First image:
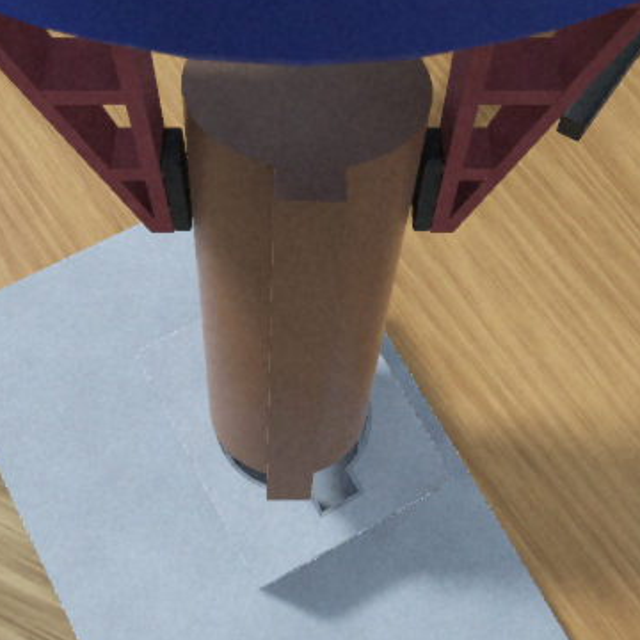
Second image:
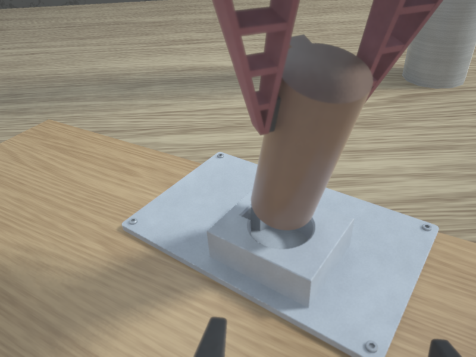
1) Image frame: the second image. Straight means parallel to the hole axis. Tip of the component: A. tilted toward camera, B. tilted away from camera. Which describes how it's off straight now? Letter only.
B
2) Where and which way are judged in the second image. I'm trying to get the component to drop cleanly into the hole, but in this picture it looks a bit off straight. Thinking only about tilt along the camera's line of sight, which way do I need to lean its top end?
Away from the camera
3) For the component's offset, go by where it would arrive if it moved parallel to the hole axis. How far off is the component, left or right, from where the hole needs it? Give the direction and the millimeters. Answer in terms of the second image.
0.7 mm right
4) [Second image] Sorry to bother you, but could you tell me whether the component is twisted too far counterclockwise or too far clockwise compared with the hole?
Clockwise
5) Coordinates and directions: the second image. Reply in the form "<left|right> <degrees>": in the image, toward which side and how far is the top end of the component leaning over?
right 10
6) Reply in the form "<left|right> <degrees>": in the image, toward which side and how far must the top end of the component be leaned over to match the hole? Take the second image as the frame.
left 10
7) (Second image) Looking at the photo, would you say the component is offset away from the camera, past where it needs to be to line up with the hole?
Yes
